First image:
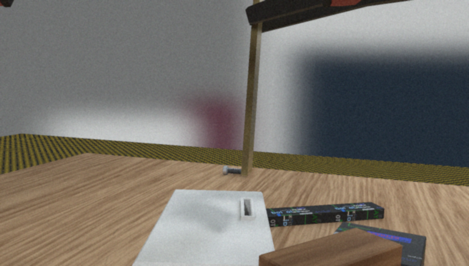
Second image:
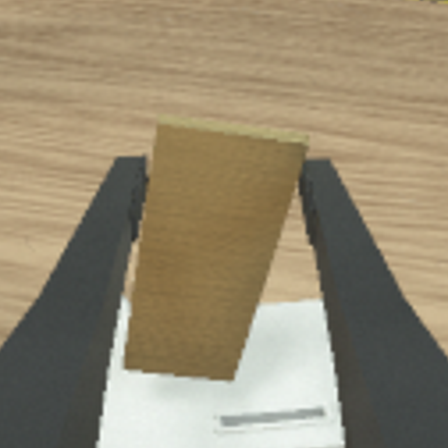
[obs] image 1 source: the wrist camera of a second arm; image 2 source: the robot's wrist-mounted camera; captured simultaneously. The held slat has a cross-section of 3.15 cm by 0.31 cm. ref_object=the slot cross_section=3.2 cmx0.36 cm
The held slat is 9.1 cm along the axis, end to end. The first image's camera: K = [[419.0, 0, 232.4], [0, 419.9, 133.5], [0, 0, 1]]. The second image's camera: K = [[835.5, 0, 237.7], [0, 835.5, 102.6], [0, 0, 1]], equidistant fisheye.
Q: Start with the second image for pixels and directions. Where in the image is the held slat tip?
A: (177, 372)

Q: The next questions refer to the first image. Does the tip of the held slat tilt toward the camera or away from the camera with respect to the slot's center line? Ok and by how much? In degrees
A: 9° toward

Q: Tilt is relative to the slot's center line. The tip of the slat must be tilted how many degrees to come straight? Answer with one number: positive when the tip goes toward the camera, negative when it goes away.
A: -9°

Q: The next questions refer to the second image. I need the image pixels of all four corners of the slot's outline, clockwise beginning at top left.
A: (220, 415), (323, 405), (326, 415), (222, 425)

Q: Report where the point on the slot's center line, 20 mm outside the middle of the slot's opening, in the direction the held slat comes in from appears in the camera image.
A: (277, 379)

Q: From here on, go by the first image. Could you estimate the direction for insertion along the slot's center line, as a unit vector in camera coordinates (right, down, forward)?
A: [-0.02, 0.99, 0.13]

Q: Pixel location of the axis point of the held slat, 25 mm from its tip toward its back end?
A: (250, 123)

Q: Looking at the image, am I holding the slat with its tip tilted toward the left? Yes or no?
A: Yes

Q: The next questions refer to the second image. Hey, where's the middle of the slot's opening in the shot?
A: (273, 416)

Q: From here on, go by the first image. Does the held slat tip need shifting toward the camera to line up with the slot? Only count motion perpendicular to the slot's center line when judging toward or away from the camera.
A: No

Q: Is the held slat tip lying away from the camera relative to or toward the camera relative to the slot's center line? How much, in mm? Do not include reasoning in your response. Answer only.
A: 28.3 mm toward

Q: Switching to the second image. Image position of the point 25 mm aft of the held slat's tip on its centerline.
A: (189, 320)

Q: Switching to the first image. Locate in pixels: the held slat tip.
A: (246, 173)

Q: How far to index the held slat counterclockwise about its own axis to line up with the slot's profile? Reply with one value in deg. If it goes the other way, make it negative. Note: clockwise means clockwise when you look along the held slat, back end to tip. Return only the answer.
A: 6

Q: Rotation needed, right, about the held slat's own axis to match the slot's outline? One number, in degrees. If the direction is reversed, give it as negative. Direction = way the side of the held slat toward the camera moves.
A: 6

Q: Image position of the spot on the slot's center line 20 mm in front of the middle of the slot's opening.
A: (248, 172)

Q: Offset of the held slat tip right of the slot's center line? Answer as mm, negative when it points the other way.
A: -0.8

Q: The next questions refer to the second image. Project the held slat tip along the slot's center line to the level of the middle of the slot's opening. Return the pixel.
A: (180, 419)

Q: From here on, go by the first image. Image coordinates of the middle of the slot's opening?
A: (247, 206)

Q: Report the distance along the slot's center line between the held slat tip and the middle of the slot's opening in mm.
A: 25.5 mm

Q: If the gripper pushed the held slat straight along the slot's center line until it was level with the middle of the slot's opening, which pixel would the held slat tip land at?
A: (245, 223)
